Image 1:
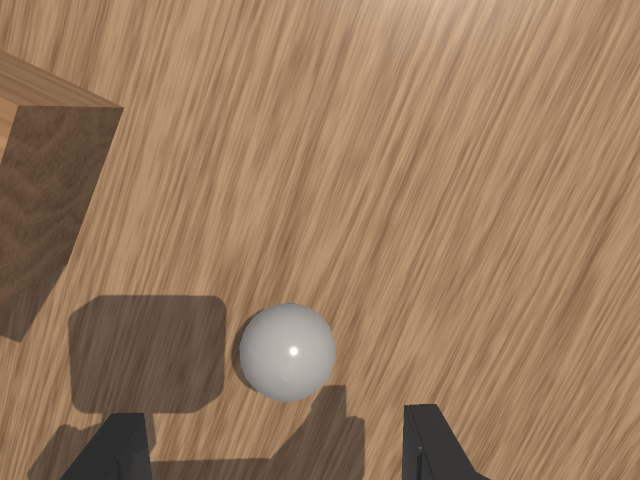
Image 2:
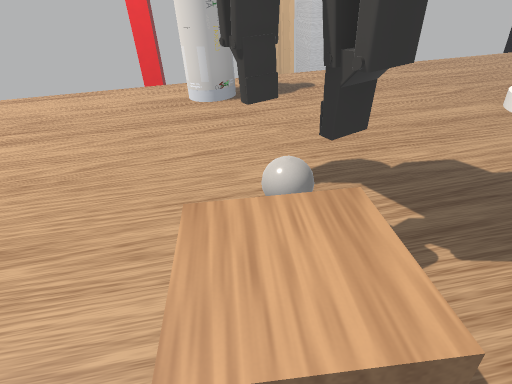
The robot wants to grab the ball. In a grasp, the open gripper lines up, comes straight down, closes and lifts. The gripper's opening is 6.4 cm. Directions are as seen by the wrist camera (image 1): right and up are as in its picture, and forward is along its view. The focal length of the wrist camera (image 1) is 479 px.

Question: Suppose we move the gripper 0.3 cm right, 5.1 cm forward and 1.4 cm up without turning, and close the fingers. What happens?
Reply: It's held firmly, and lifts cleanly.

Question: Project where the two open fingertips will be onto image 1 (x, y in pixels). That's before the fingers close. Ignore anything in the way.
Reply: [208, 350] and [386, 345]

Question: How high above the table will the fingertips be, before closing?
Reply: 0.6 cm

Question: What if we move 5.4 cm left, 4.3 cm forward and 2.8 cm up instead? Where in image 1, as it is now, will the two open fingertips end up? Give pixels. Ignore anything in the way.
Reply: [36, 314] and [223, 309]

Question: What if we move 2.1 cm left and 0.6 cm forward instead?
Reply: [77, 441] and [318, 434]

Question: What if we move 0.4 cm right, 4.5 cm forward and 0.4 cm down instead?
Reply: [205, 407] and [390, 401]

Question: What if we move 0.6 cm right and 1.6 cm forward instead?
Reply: [191, 427] and [415, 420]

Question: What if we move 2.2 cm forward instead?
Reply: [175, 419] and [389, 412]
